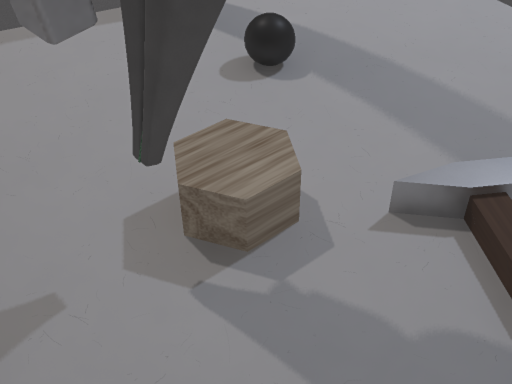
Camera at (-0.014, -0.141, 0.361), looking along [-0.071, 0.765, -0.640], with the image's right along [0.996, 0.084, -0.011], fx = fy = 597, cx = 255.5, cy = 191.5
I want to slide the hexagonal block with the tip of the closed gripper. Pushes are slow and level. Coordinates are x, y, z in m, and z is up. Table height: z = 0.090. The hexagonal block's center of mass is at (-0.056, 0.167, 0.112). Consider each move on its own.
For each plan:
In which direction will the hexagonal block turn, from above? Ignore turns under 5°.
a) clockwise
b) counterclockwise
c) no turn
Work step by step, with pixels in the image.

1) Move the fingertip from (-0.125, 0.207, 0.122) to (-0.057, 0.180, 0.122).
Center of mass: (236, 181)
Path: (145, 131) to (237, 157)
Looking along the push, its line passes 0.012 m left of the center of mass.
Pushing on the left turns it clockwise.
Answer: a

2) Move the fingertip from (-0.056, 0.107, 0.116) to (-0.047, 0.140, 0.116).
Center of mass: (236, 181)
Path: (224, 240) to (245, 204)
Looking along the push, its line passes 0.016 m right of the center of mass.
Pushing on the right turns it counterclockwise.
Answer: b

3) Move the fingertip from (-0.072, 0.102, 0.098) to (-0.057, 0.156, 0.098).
Center of mass: (236, 181)
Path: (197, 265) to (233, 207)
Looking along the push, its line passes 0.001 m right of the center of mass.
That leaves almost no lever to turn it.
Answer: c

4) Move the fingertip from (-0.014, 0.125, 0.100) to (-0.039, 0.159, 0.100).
Center of mass: (236, 181)
Path: (296, 241) to (261, 205)
Looking along the push, its line passes 0.009 m right of the center of mass.
Pushing on the right turns it counterclockwise.
Answer: b

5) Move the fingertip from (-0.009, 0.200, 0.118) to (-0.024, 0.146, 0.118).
Center of mass: (236, 181)
Path: (308, 148) to (282, 197)
Looking along the push, its line passes 0.036 m left of the center of mass.
Pushing on the left turns it clockwise.
Answer: a

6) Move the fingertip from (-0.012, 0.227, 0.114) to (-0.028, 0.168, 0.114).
Center of mass: (236, 181)
Path: (304, 130) to (277, 179)
Looking along the push, its line passes 0.026 m left of the center of mass.
Pushing on the left turns it clockwise.
Answer: a
